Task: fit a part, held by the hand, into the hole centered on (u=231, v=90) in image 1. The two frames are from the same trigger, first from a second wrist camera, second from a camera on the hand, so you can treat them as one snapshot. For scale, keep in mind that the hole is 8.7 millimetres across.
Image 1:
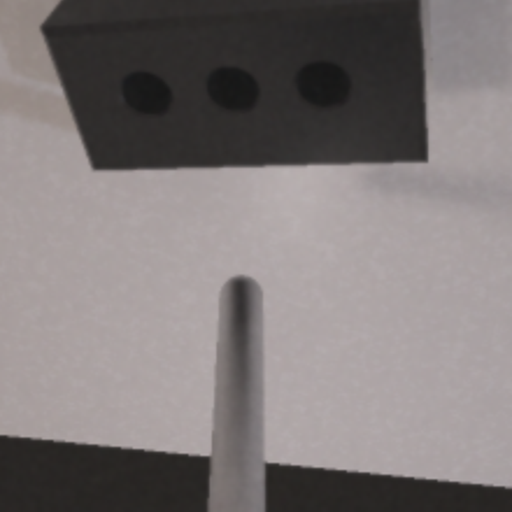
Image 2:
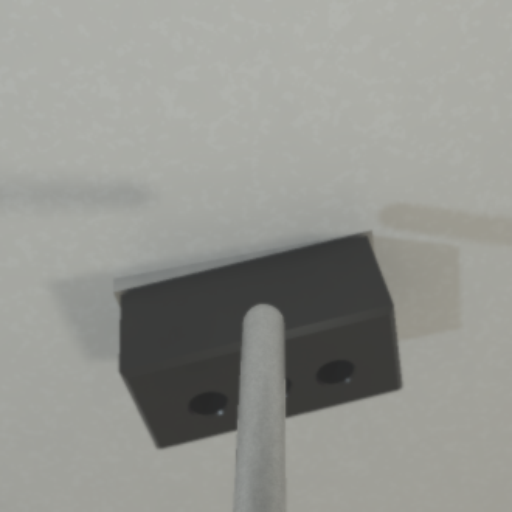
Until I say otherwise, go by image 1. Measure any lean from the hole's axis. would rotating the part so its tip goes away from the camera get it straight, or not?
no
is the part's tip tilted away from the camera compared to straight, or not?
yes
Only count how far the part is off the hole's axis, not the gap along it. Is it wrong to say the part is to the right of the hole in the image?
No
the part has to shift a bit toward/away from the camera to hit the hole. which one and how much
toward, 35.0 mm
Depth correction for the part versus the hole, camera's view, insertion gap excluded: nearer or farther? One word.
nearer
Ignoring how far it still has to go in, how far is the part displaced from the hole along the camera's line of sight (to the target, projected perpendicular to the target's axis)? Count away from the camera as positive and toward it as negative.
+35.0 mm
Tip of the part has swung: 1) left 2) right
1
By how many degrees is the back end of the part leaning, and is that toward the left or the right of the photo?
9°, toward the right.
